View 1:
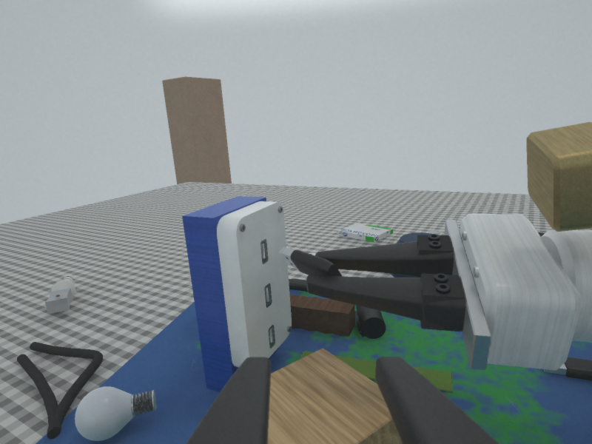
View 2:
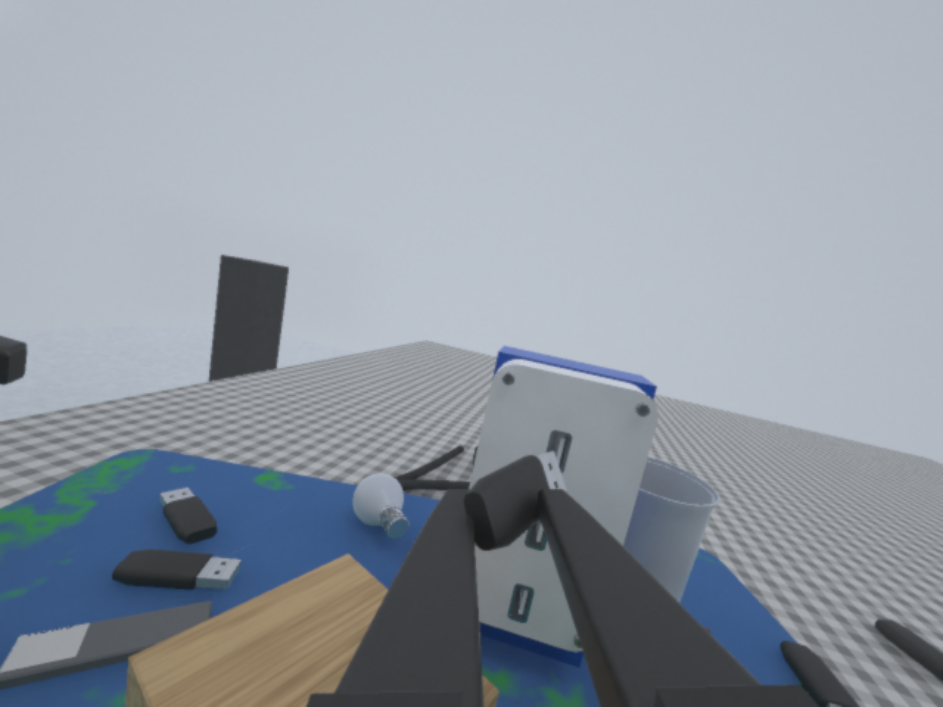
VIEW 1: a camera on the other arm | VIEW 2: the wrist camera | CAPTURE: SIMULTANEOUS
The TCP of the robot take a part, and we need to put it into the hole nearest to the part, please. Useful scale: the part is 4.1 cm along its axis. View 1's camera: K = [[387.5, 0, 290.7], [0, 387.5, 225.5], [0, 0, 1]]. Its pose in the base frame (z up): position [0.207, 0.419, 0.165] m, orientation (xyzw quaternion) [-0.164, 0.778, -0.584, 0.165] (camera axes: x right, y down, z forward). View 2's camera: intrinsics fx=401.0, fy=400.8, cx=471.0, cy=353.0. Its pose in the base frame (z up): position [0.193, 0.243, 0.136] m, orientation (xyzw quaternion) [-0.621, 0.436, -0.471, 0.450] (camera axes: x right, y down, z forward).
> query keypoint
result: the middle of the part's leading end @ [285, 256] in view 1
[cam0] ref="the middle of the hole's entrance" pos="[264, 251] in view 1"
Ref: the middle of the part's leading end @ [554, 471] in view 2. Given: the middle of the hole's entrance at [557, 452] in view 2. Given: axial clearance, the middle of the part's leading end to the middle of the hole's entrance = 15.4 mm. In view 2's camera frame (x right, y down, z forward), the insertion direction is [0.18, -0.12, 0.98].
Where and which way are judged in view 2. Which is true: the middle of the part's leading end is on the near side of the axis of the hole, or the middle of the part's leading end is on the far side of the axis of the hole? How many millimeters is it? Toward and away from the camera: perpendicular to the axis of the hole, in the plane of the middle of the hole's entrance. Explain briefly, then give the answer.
View 2: tip at [554, 471], hole at [557, 452]
View 1: tip at [285, 256], hole at [264, 251]
Let g be the gap along the axis, d the offset away from view 2's camera, and s the offset to the right in view 2
s ≈ -1.5 mm
In view 2 it looks 5.8 mm out along the axis: 0.35 g + 0.94 d + 0.01 s = 5.8
In view 1 it looks 12.9 mm out along the axis: 0.86 g + 0.31 d + 0.39 s = 12.9
Solving: g = 15.5 mm, d = 0.4 mm
Final answer: 0.4 mm to the far side

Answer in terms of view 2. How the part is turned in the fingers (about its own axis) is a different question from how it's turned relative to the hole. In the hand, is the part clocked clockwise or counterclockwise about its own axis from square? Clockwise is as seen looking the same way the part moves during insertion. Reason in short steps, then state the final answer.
Across its tip, its midline runs from [547, 452] to [560, 491]
Square in the fingers, that would run from [554, 452] to [553, 491]
So it's rolled about 20° counterclockwise
Final answer: counterclockwise

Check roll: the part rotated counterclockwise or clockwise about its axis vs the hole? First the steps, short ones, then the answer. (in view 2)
Across its tip, its midline runs from [547, 452] to [560, 491]
Matched to the hole, that would run from [558, 453] to [549, 490]
So it's rolled about 33° counterclockwise
Final answer: counterclockwise

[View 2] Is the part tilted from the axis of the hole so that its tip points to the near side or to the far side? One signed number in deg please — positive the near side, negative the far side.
-8

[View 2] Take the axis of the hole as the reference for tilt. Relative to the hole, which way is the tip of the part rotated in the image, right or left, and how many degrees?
Right, 24 degrees

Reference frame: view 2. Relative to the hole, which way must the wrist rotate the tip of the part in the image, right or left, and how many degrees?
Left, 24 degrees
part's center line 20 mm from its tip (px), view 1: [307, 264]
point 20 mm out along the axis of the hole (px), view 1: [293, 254]
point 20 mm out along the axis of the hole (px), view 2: [559, 476]
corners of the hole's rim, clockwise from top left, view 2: [554, 433], [569, 436], [560, 471], [545, 467]
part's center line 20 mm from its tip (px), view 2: [523, 491]
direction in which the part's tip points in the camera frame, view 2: [0.56, -0.02, 0.83]
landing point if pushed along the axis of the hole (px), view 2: [552, 453]
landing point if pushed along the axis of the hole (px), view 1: [263, 253]
